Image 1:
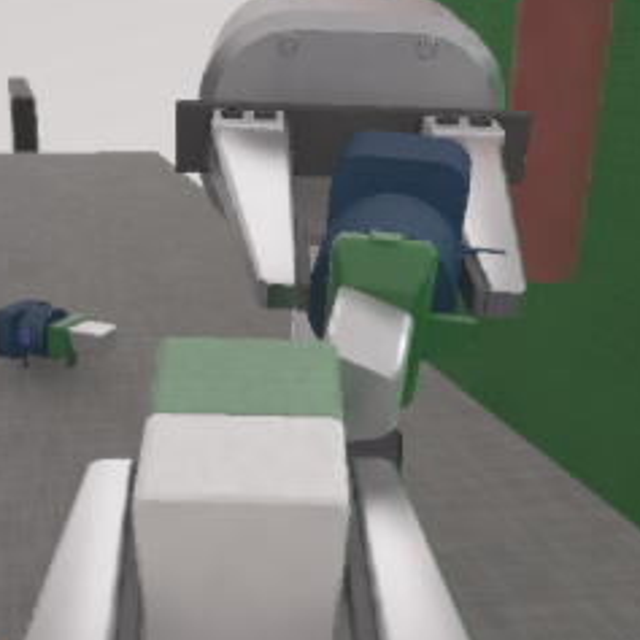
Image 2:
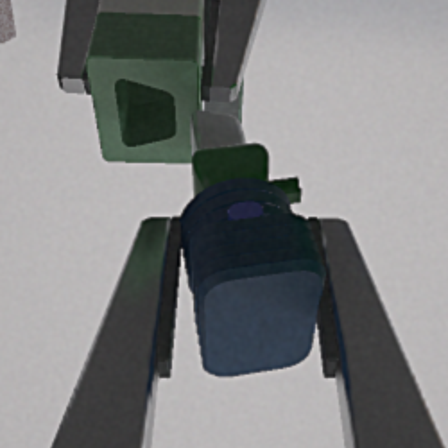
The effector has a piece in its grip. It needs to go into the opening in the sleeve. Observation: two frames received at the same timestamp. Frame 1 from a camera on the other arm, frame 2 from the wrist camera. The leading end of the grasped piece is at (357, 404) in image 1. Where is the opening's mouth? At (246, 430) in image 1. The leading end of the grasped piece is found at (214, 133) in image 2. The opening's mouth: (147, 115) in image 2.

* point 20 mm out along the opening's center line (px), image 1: (249, 354)
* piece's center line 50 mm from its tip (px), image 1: (393, 244)
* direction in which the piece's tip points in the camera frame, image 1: [-0.22, 0.66, -0.72]
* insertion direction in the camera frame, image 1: [-0.04, 0.67, -0.74]
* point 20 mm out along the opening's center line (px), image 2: (139, 175)
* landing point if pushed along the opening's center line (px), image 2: (214, 131)
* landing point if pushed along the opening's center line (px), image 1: (357, 408)
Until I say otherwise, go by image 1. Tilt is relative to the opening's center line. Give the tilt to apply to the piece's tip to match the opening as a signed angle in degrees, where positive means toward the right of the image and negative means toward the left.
+10.4°
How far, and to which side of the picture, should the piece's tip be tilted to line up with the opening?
10.4° to the right
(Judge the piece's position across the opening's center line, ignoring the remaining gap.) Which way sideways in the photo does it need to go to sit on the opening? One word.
left
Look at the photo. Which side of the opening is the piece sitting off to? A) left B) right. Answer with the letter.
B
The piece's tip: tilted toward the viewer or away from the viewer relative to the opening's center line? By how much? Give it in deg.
toward, 0.9°
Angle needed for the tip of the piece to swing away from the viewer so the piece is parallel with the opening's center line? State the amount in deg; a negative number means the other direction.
0.9
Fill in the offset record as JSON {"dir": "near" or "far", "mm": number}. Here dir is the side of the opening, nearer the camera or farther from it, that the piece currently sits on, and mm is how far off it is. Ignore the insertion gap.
{"dir": "near", "mm": 3.2}
